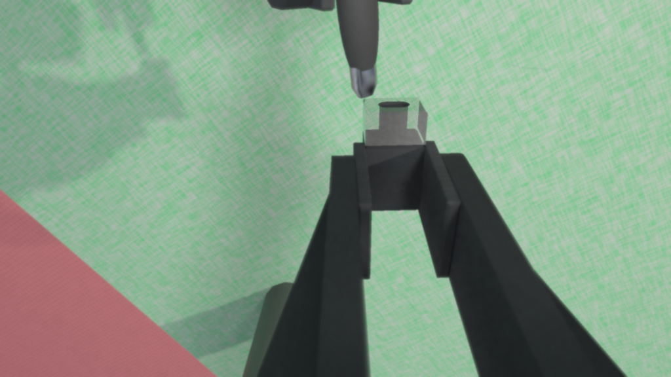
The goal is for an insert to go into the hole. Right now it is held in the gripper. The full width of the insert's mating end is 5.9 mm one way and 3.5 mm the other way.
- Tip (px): (365, 95)
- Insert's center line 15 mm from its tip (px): (359, 23)
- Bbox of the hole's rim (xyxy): [379, 101, 408, 107]
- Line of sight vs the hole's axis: 72 degrees
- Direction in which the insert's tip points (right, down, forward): [0.12, 0.79, 0.60]
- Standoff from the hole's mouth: 2 mm
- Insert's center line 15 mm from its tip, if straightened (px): (366, 20)
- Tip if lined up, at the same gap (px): (394, 97)
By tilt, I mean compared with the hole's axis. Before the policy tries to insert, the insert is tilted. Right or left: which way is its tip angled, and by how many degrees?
Right, 5 degrees
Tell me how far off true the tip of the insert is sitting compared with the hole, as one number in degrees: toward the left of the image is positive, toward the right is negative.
-5°
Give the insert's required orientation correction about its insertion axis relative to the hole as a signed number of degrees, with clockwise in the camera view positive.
27°
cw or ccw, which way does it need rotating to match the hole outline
cw
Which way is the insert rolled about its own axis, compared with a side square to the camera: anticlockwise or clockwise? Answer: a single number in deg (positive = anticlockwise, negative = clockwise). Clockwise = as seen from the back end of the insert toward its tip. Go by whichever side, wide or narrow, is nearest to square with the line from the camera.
28
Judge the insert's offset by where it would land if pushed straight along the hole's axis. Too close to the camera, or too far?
Too far.
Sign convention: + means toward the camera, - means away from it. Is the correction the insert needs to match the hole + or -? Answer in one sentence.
The correction is +.
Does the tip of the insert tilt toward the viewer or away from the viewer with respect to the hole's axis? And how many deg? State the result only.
Away, 8 degrees
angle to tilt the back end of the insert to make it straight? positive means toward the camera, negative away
-8°
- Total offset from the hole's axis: 6 mm
